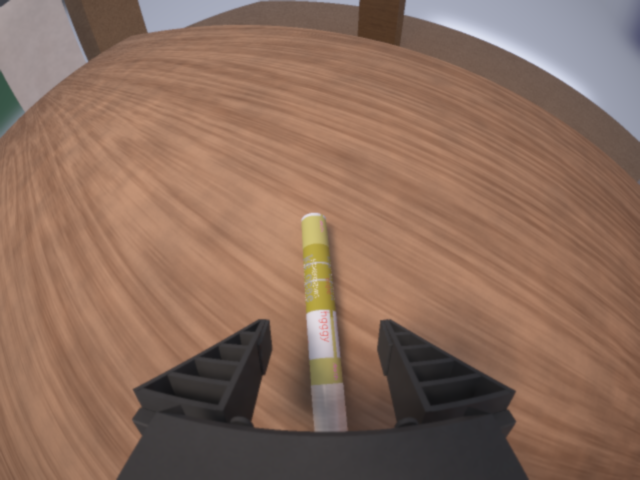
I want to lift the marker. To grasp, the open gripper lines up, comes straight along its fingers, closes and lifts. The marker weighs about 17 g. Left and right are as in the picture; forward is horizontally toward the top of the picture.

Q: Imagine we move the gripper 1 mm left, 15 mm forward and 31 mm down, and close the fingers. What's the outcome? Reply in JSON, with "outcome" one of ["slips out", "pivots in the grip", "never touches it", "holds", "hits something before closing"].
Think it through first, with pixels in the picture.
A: Open fingertips: [282, 318] and [364, 318]
Their height above the table: 10 mm
Way in: clear.
The fingers overlap it by 16 mm from their tips.
Width at the pads: 16 mm
Once gripped, the pads press on it about 5° from head-on.
Weight: about 17 g
Center of mass: [322, 329]
The pads can hold that.
Answer: {"outcome": "holds"}

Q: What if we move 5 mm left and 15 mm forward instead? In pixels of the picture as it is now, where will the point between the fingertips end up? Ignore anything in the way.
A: [313, 302]

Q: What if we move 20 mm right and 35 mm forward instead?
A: [367, 259]

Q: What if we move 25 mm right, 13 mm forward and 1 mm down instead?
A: [382, 304]
